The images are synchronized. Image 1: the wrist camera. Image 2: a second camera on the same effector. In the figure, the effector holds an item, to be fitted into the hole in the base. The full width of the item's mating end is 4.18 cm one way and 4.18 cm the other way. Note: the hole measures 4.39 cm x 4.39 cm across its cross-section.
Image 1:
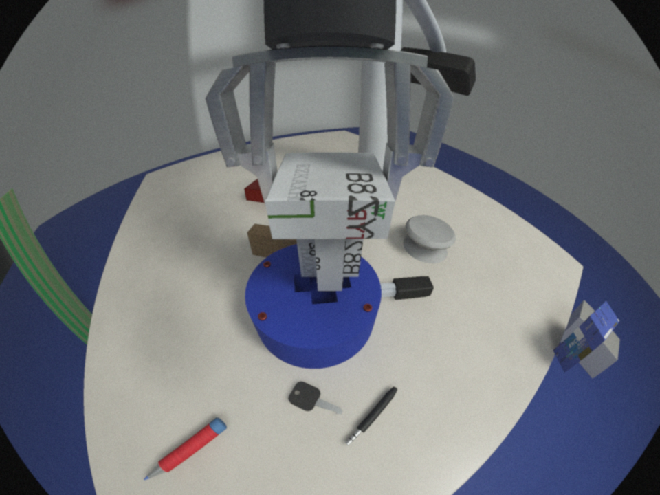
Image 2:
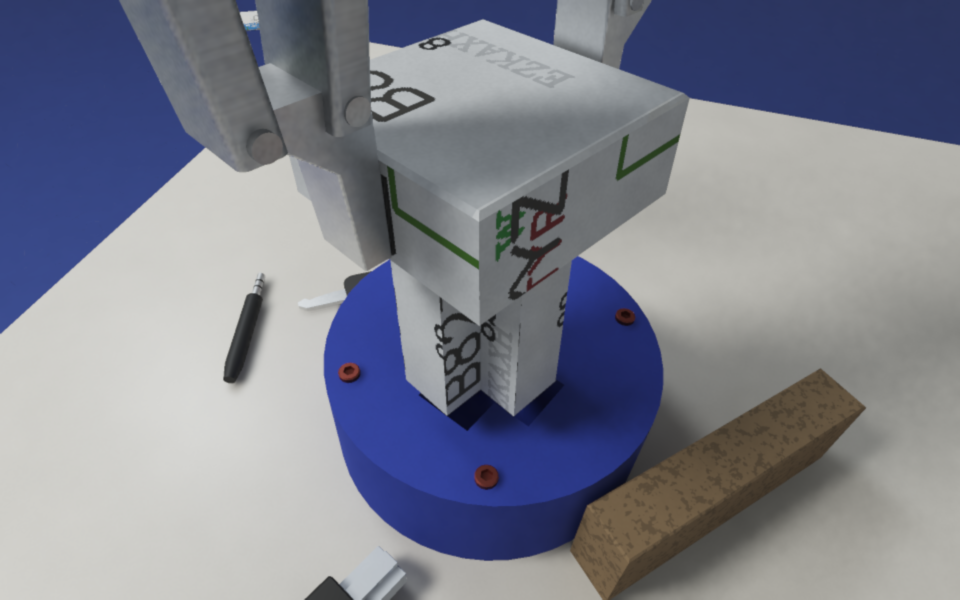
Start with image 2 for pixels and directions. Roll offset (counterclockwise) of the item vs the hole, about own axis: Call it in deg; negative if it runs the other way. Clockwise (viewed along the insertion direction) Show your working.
Across its leading end, its midline runs from [426, 397] to [529, 319]
Matched to the hole, that would run from [432, 402] to [523, 316]
So it's rolled about 7° clockwise
=> -7
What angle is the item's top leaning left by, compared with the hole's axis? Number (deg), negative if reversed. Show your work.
Leading end at [481, 356]
50 mm back along its center line: [481, 214]
If it were straight, that would be at [489, 222]
The difference has a component of 9.1 px left
At about 4.34 px/mm, that's 9.1 / 4.34 = 2.1 mm
Its top leans asin(2.1 / 50) = 2° that way, so its leading end points right
=> +2
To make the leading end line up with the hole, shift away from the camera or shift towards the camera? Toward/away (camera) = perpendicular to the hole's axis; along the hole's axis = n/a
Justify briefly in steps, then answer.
Image 2: leading end at [481, 356], hole at [488, 366]
Image 1: leading end at [329, 268], hole at [322, 281]
Let g be the gap along the axis, d the offset away from image 2's camera, and s the offset to the right in image 2
s ≈ -2.6 mm
In image 2 it looks 2.7 mm out along the axis: 0.6 g + 0.8 d + 0.01 s = 2.7
In image 1 it looks 9.6 mm out along the axis: 0.67 g - 0.48 d + 0.57 s = 9.6
Solving: g = 12.3 mm, d = -5.9 mm
=> away
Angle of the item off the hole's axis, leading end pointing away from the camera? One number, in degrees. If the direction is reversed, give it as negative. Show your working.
Leading end at [481, 356]
50 mm back along its center line: [481, 214]
If it were straight, that would be at [489, 222]
The difference has a component of 7.3 px away from the camera
At about 2.78 px/mm, that's 7.3 / 2.78 = 2.6 mm
Its top leans asin(2.6 / 50) = 3° that way, so its leading end points towards the camera
=> -3
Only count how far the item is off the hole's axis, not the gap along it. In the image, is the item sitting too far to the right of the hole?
No
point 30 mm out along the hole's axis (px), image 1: [321, 252]
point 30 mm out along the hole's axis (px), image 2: [494, 300]
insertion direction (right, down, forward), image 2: [-0.04, 0.68, 0.73]
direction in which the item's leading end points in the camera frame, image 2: [0.00, 0.72, 0.69]
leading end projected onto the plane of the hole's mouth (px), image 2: [479, 381]
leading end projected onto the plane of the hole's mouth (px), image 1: [329, 279]
